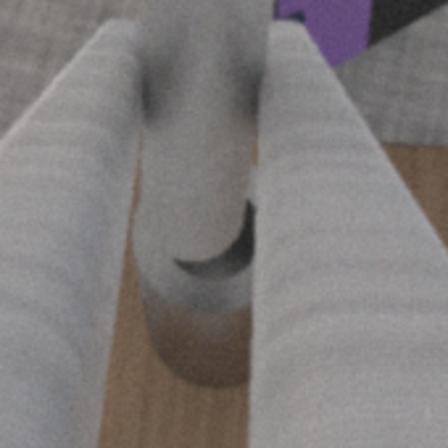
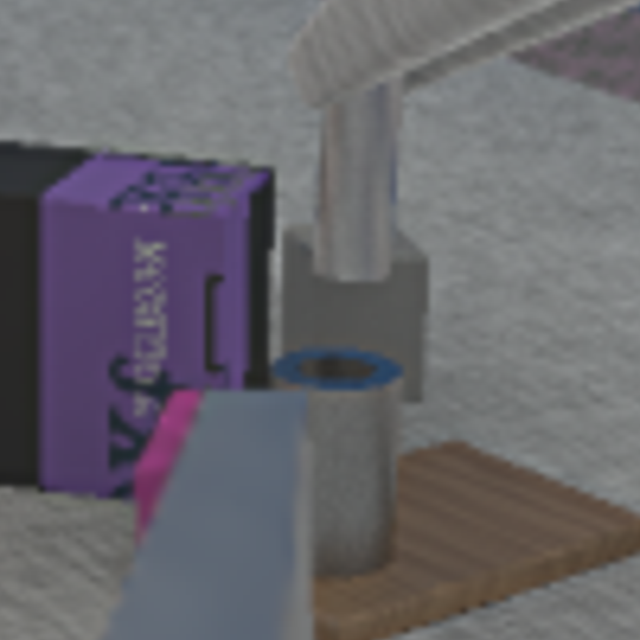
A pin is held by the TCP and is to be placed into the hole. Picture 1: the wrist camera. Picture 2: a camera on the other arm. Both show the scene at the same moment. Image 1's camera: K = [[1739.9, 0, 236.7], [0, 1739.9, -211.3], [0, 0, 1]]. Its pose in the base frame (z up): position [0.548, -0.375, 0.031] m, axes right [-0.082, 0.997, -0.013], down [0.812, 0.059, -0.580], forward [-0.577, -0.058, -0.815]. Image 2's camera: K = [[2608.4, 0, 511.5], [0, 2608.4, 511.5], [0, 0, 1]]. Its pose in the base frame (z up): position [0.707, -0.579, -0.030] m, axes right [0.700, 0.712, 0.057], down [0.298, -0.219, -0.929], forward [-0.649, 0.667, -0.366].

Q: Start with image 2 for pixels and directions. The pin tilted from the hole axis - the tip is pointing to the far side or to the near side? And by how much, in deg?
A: Near side, 3°
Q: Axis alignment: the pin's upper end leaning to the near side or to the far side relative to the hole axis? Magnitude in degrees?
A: Far side, 3°
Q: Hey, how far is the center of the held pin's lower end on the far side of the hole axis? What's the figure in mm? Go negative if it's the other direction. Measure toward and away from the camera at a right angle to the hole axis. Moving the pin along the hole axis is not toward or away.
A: -3.3
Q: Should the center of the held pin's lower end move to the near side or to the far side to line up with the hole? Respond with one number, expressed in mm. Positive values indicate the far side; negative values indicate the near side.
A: 3.3
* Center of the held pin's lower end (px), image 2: x=349, y=271
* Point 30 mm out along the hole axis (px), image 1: x=205, y=94
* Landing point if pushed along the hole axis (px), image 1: x=197, y=264
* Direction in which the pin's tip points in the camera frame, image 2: [-0.10, 0.94, 0.32]
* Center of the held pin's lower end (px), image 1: x=192, y=211
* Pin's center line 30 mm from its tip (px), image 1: x=204, y=56
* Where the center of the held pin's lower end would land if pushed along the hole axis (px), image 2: x=346, y=378
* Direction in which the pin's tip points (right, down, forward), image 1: [-0.05, 0.58, 0.81]
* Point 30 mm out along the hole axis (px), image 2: x=344, y=119
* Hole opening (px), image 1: x=213, y=232
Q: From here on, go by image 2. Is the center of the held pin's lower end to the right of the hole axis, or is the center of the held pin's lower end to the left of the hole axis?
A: Right
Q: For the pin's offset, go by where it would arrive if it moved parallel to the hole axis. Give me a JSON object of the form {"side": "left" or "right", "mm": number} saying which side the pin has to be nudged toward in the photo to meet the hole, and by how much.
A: {"side": "left", "mm": 1.2}
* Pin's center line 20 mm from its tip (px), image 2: x=363, y=99
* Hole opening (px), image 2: x=336, y=368
